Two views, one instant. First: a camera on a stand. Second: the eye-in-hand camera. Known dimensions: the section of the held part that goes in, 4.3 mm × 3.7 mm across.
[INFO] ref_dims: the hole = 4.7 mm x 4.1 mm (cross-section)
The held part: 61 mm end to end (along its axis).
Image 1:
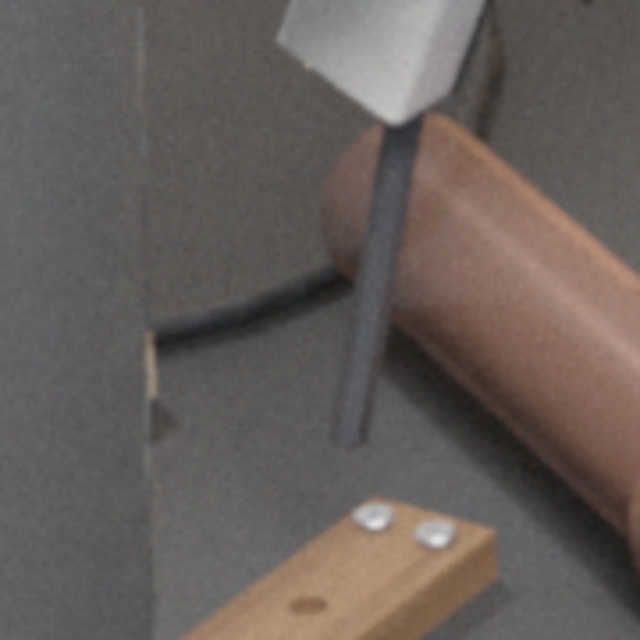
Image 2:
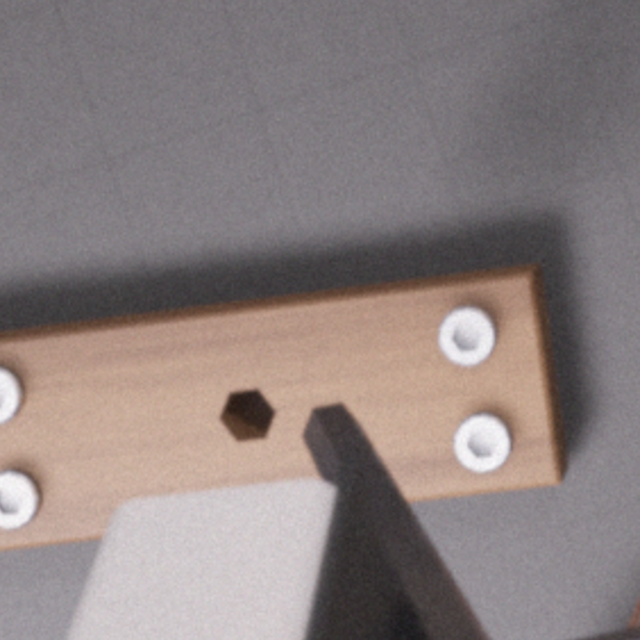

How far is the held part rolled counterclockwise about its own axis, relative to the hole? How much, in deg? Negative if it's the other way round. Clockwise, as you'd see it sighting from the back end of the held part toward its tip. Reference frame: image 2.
0

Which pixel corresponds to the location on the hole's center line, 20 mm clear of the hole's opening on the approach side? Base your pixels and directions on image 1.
(294, 445)

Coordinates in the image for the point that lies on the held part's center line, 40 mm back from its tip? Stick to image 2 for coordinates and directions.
(416, 590)

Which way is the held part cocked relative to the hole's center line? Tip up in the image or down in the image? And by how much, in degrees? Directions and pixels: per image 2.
up, 1 degree

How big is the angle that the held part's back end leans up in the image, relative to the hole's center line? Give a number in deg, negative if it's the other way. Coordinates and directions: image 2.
-1

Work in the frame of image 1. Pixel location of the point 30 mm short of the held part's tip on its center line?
(393, 179)

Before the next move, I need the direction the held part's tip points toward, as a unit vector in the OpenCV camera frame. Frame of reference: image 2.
[-0.26, -0.11, 0.96]

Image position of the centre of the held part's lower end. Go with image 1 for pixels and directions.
(347, 443)

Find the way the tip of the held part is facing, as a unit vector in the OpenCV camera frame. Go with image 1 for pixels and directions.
[-0.18, 0.97, 0.14]

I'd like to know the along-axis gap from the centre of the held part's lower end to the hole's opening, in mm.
15.2 mm

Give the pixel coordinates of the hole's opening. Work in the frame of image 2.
(247, 415)

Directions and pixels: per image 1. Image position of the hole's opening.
(307, 606)

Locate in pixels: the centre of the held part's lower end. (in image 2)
(330, 429)

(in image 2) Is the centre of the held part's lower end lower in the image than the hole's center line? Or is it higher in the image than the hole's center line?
higher

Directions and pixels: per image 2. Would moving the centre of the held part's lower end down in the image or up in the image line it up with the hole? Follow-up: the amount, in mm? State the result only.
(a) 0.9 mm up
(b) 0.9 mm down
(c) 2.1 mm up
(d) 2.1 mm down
d

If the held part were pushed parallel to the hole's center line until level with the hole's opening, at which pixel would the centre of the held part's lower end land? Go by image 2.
(372, 390)

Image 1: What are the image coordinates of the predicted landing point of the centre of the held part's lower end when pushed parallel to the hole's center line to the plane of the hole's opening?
(356, 563)

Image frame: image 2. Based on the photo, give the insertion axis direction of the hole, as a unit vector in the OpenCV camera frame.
[0.06, -0.09, 0.99]

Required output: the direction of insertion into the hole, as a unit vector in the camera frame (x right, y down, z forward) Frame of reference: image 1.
[0.02, 0.92, 0.38]
